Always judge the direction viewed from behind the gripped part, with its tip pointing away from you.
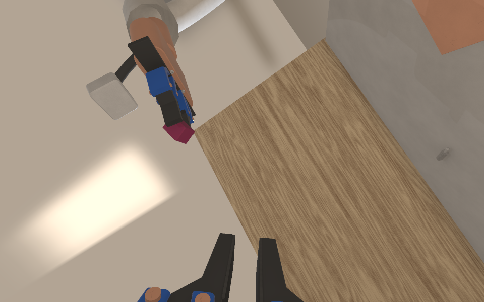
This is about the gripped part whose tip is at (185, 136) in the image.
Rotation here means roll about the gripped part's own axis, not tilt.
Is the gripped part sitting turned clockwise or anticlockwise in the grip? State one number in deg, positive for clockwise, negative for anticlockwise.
19.9
